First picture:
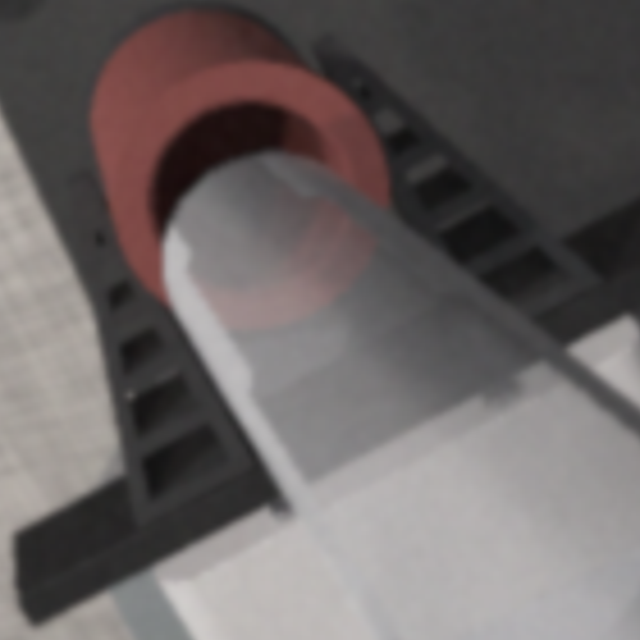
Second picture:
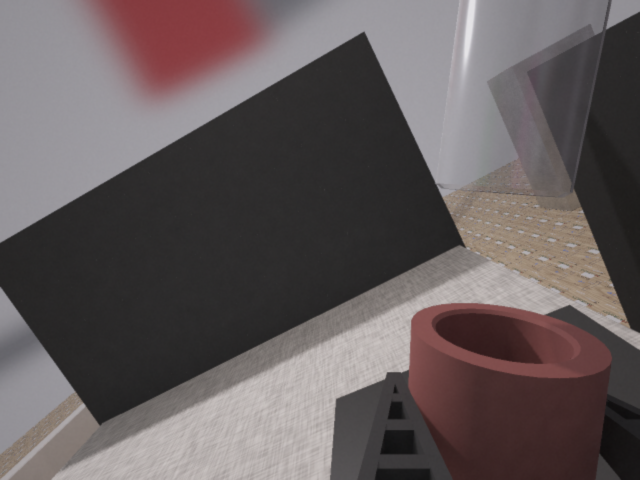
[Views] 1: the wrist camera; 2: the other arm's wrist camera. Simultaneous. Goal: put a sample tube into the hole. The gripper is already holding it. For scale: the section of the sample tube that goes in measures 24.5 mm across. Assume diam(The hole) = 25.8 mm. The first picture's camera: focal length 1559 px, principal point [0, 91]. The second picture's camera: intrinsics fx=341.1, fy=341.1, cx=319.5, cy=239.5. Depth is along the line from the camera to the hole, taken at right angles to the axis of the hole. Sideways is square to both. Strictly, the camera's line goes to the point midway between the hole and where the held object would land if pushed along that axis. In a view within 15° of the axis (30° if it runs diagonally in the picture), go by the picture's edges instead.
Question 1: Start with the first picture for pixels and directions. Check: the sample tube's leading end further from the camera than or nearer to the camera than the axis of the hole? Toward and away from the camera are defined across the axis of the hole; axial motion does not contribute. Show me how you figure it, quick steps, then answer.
The first picture: leading end at [268, 256], hole at [250, 197]
The second picture: leading end at [498, 192], hole at [499, 331]
Let g be the gap along the axis, d the offset away from the first picture's camera, and s the offset to the right in the first picture
s ≈ -1.8 mm
In the first picture it looks 6.8 mm out along the axis: 0.28 g + 0.96 d + 0.02 s = 6.8
In the second picture it looks 27.3 mm out along the axis: 0.93 g - 0.31 d + 0.18 s = 27.3
Solving: g = 29.2 mm, d = -1.4 mm
Answer: nearer
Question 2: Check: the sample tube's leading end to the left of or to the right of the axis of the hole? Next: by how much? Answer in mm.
1.8 mm left
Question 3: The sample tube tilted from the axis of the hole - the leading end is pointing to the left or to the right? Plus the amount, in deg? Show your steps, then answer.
Leading end at [268, 256]
50 mm back along its center line: [414, 420]
If it were straight, that would be at [366, 424]
The difference has a component of 42.3 px to the right
At about 12.19 px/mm, that's 42.3 / 12.19 = 3.5 mm
Its tail end leans asin(3.5 / 50) = 4° that way, so its leading end points to the left
Answer: 4° left
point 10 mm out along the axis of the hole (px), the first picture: [262, 216]
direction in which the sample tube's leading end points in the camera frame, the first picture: [-0.07, -0.17, 0.98]
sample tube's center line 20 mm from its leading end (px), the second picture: [515, 88]
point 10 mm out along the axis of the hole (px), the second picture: [503, 285]
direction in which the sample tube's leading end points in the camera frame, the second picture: [-0.07, 0.98, 0.18]
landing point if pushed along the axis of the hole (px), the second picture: [487, 328]
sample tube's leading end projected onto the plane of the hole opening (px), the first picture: [232, 196]
